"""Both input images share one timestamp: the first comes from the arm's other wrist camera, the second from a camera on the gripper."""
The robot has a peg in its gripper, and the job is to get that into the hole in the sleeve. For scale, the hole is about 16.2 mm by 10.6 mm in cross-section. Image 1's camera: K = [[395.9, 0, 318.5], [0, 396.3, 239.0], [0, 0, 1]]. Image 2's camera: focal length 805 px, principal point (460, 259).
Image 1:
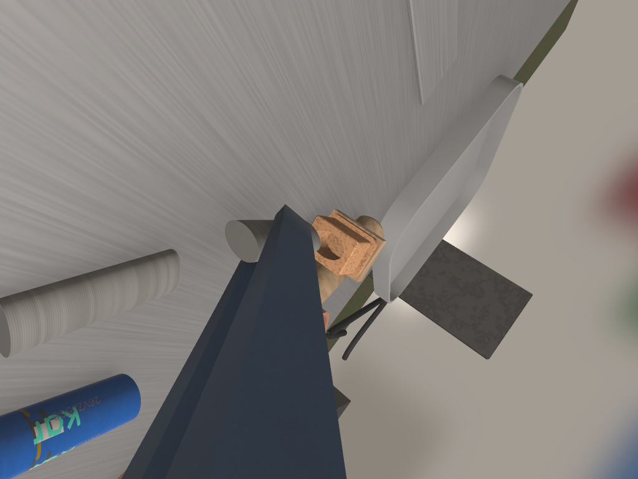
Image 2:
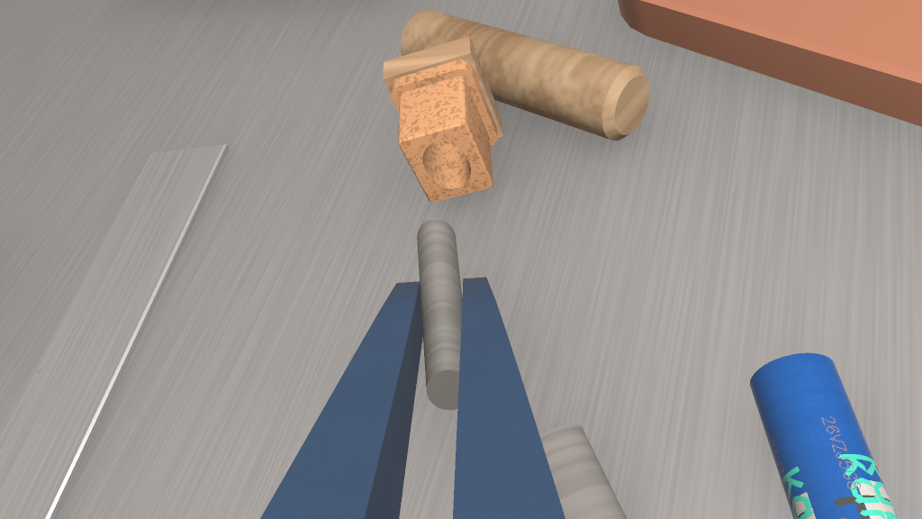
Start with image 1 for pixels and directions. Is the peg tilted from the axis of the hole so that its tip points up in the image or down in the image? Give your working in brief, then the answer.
Tip at (306, 235)
30 mm back along its center line: (260, 239)
If it were straight, that would be at (261, 233)
The difference has a component of 6.5 px down in the image
At about 3.34 px/mm, that's 6.5 / 3.34 = 1.9 mm
Its back end leans asin(1.9 / 30) = 4° that way, so its tip points up in the image
=> Up

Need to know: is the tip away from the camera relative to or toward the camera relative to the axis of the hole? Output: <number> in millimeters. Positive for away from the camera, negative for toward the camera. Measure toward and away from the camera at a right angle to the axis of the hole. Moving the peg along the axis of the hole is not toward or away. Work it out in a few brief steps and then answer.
Image 1: tip at (306, 235), hole at (327, 244)
Image 2: tip at (436, 239), hole at (447, 165)
Let g be the gap along the axis, d the offset away from image 1's camera, and s the offset downward in image 1
s ≈ -3.4 mm
In image 1 it looks 7.8 mm out along the axis: 0.4 g + 0.91 d + 0.02 s = 7.8
In image 2 it looks 16.3 mm out along the axis: 0.7 g + 0.47 d - 0.54 s = 16.3
Solving: g = 21.1 mm, d = -0.6 mm
=> -0.6

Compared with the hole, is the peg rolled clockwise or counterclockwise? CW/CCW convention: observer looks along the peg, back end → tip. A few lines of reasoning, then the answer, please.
Across its tip, its midline runs from (294, 221) to (318, 249)
Matched to the hole, that would run from (292, 225) to (321, 245)
So it's rolled about 15° clockwise
=> Clockwise

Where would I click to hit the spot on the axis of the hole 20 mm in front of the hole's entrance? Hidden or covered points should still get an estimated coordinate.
(305, 244)

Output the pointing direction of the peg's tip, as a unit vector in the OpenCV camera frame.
[0.44, -0.05, 0.90]

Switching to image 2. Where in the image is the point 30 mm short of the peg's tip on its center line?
(445, 351)

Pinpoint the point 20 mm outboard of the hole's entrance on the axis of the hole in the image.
(448, 229)

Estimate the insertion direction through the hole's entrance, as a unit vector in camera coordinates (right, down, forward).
[-0.03, -0.78, 0.63]

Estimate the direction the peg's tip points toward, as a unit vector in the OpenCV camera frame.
[-0.08, -0.75, 0.66]

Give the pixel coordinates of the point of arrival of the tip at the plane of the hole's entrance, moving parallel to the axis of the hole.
(435, 172)

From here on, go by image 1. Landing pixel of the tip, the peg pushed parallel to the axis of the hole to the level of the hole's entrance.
(329, 236)

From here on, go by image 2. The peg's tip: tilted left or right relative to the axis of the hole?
Left

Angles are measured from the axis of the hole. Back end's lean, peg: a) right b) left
a

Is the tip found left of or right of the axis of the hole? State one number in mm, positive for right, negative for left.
-2.8
